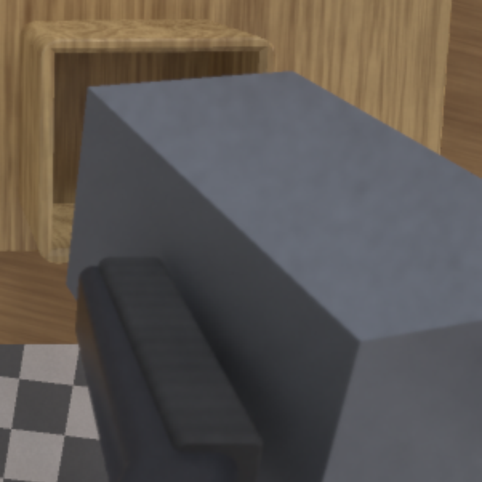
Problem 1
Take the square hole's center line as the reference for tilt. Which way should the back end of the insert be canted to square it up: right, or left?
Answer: It should be canted left.
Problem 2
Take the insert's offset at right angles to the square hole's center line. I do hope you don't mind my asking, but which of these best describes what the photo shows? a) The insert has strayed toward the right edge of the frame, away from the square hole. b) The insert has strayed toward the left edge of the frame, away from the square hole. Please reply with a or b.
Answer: b
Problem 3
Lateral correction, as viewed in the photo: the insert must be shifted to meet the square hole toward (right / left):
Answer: Right
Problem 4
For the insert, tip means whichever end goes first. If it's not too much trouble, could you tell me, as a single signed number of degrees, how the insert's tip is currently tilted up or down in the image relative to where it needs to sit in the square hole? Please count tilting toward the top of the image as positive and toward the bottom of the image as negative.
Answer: +12°
